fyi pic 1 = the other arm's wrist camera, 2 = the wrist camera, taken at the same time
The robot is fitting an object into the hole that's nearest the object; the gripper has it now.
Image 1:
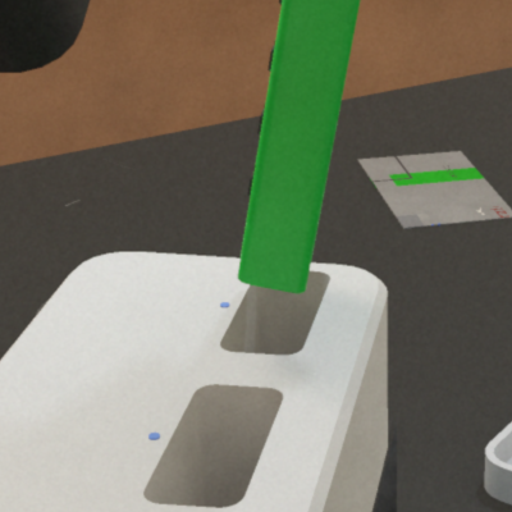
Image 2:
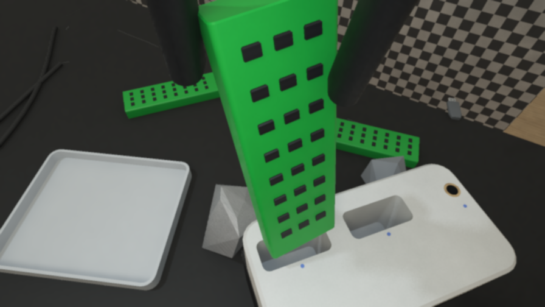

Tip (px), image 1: (278, 256)
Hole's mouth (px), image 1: (278, 309)
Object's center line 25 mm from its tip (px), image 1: (299, 137)
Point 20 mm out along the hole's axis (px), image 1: (273, 219)
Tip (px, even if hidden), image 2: (298, 232)
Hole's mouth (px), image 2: (294, 245)
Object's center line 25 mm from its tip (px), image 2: (294, 202)
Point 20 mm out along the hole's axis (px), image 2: (297, 230)
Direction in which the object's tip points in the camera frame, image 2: [0.13, 0.70, 0.71]
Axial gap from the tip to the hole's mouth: 13 mm
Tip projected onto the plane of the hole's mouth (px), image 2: (296, 242)
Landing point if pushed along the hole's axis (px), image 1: (281, 313)

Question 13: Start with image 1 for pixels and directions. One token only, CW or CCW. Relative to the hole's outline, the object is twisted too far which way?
CCW

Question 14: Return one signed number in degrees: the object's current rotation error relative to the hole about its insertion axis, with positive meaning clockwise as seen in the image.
-7

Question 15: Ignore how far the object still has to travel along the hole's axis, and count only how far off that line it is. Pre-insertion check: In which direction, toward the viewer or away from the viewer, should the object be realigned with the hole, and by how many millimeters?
Away from the viewer, 2 mm

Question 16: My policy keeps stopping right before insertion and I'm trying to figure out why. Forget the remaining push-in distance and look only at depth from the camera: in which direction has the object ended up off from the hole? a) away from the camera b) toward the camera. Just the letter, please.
b

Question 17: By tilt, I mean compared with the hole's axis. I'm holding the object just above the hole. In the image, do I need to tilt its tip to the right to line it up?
Yes

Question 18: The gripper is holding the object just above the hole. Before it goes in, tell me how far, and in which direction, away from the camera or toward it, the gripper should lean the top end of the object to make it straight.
3 degrees, toward the camera

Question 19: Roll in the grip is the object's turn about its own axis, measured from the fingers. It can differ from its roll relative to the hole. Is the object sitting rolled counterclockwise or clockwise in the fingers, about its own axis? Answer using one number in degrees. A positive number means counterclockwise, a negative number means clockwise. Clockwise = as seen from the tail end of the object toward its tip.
29

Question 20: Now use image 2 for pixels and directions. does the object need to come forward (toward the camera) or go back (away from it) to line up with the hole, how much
forward, 2 mm

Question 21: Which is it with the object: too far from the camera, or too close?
Too far from the camera, 2 mm.

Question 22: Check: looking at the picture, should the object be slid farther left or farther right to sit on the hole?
Farther left

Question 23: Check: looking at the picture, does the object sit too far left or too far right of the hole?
Too far right
